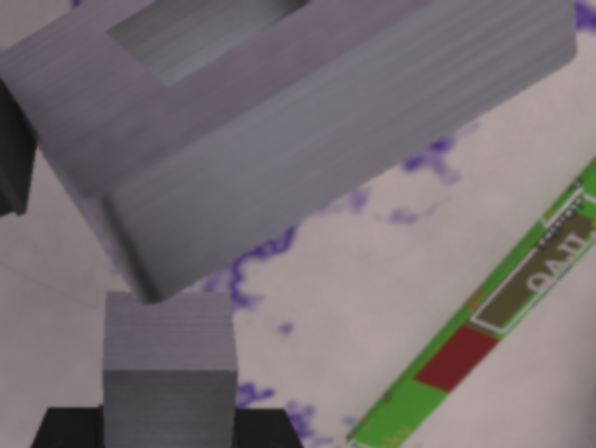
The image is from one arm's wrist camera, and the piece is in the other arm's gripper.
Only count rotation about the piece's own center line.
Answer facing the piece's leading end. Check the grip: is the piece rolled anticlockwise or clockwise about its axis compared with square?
clockwise
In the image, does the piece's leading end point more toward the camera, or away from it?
away
